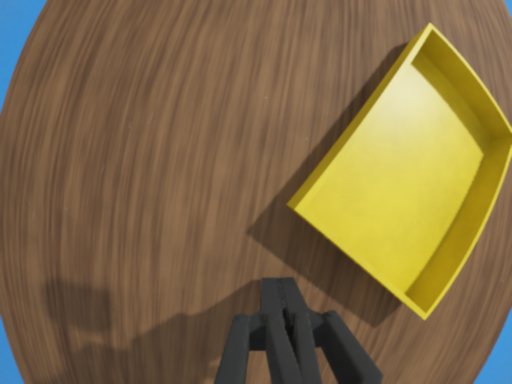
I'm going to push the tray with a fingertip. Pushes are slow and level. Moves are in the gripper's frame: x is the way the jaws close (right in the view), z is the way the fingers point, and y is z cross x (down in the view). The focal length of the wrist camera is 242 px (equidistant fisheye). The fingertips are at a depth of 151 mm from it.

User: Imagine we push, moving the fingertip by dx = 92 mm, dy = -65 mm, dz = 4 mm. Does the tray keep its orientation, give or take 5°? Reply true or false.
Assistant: true

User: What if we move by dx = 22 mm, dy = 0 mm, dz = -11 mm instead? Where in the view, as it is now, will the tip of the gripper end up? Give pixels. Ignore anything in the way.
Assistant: (313, 294)

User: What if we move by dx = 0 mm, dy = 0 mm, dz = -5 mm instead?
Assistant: (278, 291)

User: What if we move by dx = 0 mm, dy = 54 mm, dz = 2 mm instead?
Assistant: (274, 346)

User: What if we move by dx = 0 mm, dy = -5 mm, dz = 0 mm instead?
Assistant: (277, 281)
